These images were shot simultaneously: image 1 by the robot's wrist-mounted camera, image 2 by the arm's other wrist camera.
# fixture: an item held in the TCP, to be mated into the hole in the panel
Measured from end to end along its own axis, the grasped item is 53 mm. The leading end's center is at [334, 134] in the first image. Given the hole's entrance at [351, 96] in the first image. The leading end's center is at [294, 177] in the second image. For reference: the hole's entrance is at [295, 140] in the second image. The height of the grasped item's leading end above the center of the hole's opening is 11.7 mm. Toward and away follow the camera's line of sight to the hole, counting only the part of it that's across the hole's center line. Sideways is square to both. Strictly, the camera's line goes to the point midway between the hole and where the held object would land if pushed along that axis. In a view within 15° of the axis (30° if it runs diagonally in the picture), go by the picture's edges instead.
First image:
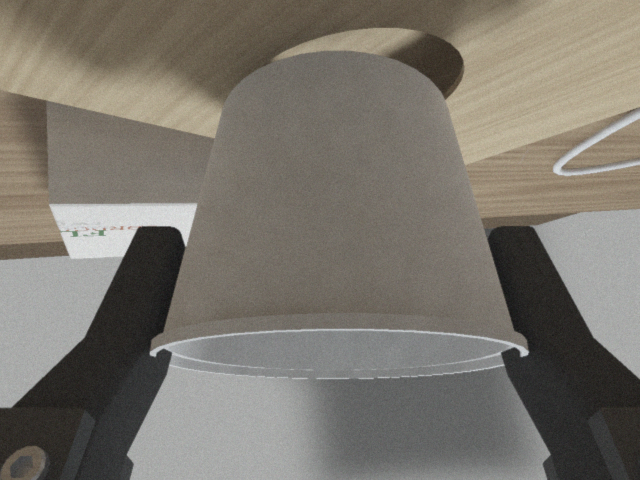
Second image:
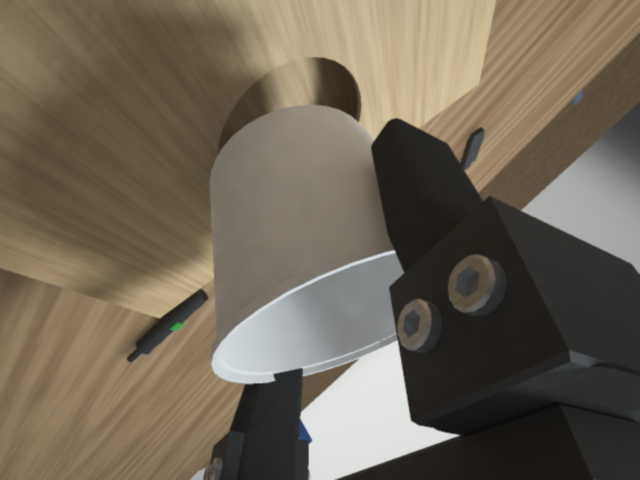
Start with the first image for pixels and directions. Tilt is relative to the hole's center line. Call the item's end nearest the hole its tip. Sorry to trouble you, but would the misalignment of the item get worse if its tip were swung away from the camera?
Yes
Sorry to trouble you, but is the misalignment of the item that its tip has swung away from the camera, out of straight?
Yes
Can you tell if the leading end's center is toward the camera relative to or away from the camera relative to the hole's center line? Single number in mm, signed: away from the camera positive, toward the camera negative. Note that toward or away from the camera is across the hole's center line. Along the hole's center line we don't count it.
-6.1
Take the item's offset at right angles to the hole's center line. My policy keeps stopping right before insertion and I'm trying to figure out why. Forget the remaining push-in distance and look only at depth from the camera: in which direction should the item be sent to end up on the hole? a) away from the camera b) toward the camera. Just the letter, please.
a
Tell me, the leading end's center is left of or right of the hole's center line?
left
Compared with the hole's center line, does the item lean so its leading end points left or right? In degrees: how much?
right, 5°
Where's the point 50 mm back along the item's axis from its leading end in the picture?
[336, 349]
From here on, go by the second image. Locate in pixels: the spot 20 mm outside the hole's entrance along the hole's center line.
[328, 177]
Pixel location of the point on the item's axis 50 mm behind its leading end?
[352, 317]
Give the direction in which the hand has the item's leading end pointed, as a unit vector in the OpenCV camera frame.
[-0.33, -0.79, 0.52]
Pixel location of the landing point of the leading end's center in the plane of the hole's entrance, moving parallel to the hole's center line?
[276, 156]
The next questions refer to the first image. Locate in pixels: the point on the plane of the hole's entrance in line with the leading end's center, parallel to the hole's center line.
[327, 88]
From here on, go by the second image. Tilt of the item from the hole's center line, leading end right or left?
right
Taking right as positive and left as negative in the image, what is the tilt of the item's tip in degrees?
13°
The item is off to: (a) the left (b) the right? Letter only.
a
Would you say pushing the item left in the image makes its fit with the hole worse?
Yes
